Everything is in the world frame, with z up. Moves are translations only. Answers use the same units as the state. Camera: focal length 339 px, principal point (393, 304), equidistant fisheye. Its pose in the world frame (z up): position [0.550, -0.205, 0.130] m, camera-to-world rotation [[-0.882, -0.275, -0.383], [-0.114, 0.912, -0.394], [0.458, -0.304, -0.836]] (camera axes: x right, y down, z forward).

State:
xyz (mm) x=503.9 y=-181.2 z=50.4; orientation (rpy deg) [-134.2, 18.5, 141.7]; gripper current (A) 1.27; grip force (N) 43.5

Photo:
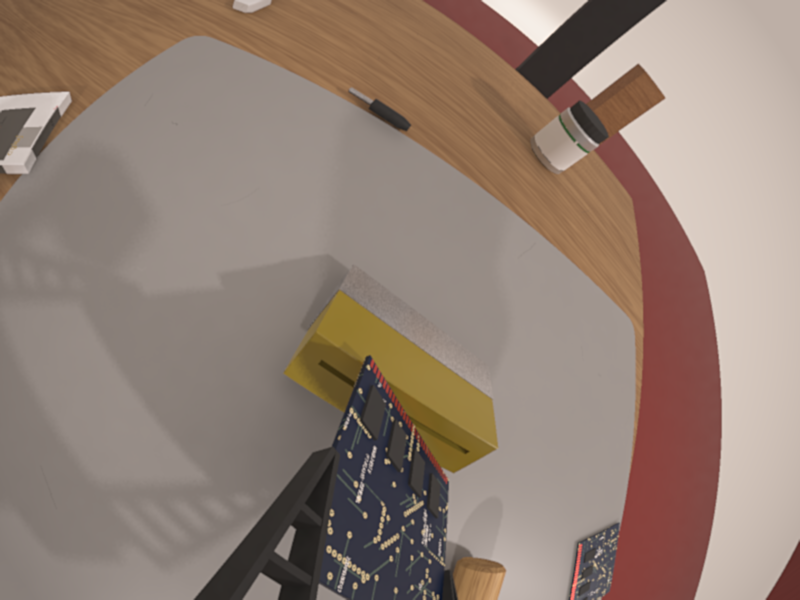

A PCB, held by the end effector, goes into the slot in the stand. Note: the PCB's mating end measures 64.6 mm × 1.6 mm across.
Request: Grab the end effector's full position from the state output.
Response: x=503.9 y=-181.2 z=50.4
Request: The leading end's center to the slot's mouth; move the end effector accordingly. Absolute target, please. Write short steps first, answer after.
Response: Now at x=503.9 y=-181.2 z=50.4
Move by x=4.9 y=-4.4 z=-1.3
x: 503.9 + 4.9 = 508.8
y: -181.2 - 4.4 = -185.6
z: 50.4 - 1.3 = 49.1
So: x=508.8 y=-185.6 z=49.1
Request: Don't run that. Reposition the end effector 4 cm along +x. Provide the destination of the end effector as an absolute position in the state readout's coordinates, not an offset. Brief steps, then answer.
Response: Now at x=503.9 y=-181.2 z=50.4
Move by x=40.0 y=0.0 z=0.0
x: 503.9 + 40.0 = 543.9
y: -181.2 + 0.0 = -181.2
z: 50.4 + 0.0 = 50.4
So: x=543.9 y=-181.2 z=50.4
